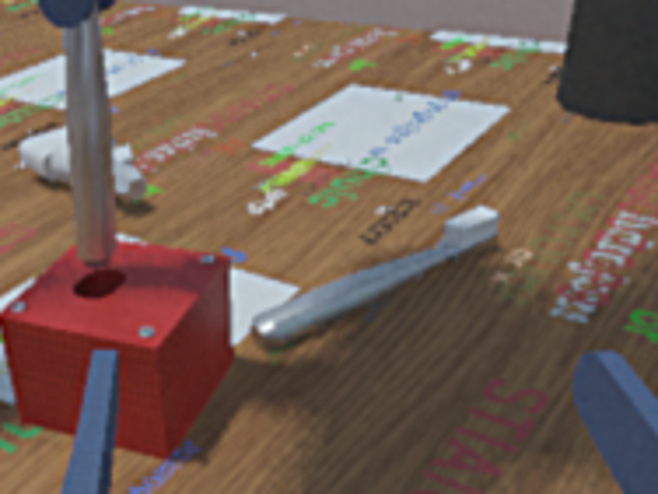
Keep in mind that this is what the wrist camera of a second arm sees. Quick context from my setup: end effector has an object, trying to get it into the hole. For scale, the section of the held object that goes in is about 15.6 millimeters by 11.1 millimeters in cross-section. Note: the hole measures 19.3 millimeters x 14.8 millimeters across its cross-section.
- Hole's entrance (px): (99, 283)
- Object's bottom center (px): (98, 261)
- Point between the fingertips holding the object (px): (81, 19)
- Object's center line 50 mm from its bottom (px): (87, 102)
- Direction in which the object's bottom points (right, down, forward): [0.01, 0.80, 0.60]
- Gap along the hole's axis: 6 mm
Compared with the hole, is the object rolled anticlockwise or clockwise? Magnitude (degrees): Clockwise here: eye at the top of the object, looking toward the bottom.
Can't tell exactly from this view: probably between 13° clockwise and 21° anticlockwise. A closer look or another angle would help.
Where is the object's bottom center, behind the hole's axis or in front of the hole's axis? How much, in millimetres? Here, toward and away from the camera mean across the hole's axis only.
Hard to tell from this view: probably between 2 mm behind and 11 mm behind. I'd look again from closer, or from another side.
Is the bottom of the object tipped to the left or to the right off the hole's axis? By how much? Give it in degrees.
Left, 4°
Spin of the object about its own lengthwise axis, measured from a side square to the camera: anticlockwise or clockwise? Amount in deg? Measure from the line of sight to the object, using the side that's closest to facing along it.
Hard to tell from this view: somewhere between 40° clockwise and 7° clockwise. A closer look or another angle would help.
